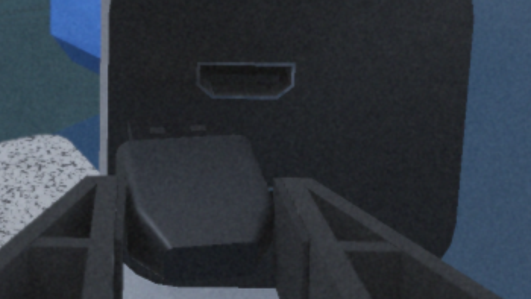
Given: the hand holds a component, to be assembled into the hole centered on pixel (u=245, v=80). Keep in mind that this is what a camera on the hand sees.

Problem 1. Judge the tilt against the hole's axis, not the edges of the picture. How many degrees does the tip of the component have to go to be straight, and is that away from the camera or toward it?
10°, away from the camera

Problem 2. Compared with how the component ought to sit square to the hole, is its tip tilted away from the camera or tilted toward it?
Toward it

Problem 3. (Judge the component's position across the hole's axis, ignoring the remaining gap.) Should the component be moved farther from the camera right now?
No

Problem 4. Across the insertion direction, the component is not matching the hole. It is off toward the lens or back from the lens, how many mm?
Back from the lens, 2.2 mm.

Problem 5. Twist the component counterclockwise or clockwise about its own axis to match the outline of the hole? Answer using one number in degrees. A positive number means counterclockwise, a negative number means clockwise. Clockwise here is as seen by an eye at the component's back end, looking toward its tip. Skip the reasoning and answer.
0

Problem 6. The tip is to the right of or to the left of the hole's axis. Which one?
left

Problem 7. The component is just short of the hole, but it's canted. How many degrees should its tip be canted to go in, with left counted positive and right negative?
-6°

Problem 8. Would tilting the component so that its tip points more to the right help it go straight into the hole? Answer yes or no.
yes

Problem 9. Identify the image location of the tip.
(172, 125)

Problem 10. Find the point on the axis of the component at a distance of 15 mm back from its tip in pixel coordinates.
(190, 187)

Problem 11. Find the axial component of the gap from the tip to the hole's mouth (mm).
7.1

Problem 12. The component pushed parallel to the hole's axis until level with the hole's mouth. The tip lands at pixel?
(170, 105)

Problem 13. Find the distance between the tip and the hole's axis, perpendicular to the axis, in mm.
12.7
